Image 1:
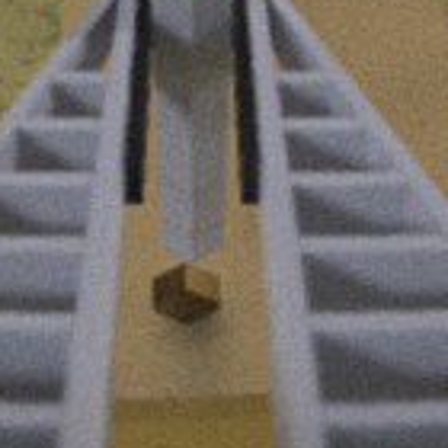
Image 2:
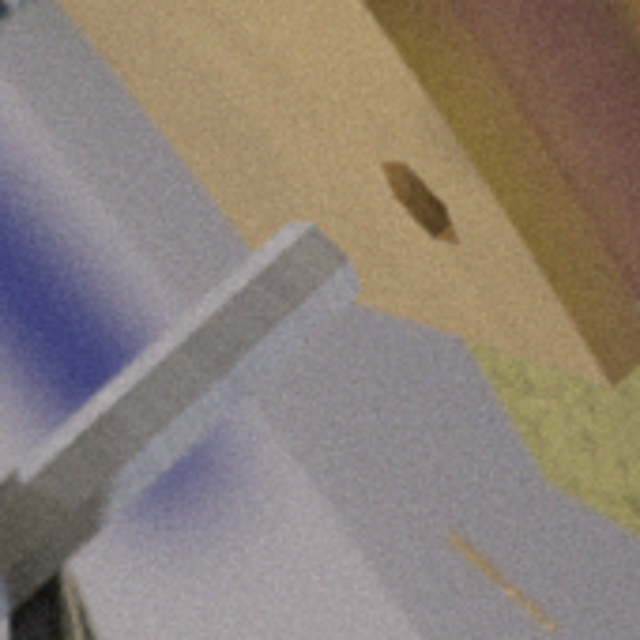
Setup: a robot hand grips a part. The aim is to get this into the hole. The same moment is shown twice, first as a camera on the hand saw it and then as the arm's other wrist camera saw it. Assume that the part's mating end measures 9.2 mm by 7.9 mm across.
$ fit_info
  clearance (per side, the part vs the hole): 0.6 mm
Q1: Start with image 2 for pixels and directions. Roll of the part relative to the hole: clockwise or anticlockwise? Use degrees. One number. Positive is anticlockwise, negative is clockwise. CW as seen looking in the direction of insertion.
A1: -2
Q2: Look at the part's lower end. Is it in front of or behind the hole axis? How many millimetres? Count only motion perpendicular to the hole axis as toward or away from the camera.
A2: 2.2 mm behind
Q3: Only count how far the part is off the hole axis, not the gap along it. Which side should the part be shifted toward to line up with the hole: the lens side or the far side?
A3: the lens side
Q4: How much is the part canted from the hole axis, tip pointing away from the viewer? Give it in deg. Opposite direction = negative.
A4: 6
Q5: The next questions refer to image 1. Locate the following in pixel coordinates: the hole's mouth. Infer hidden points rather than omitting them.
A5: (186, 293)
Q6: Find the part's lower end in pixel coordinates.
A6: (191, 232)
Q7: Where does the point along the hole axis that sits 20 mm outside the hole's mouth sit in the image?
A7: (184, 195)
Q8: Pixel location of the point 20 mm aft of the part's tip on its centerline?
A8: (191, 139)
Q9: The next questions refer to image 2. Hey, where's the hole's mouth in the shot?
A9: (419, 202)
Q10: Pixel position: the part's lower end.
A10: (325, 256)
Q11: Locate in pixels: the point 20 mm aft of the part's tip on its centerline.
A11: (168, 399)
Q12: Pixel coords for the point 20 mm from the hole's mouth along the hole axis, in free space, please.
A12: (256, 339)
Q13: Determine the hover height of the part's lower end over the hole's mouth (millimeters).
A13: 9.6
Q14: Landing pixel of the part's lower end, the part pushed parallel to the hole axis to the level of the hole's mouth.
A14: (401, 192)
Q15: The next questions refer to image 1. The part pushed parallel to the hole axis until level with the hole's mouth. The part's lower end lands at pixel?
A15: (192, 277)
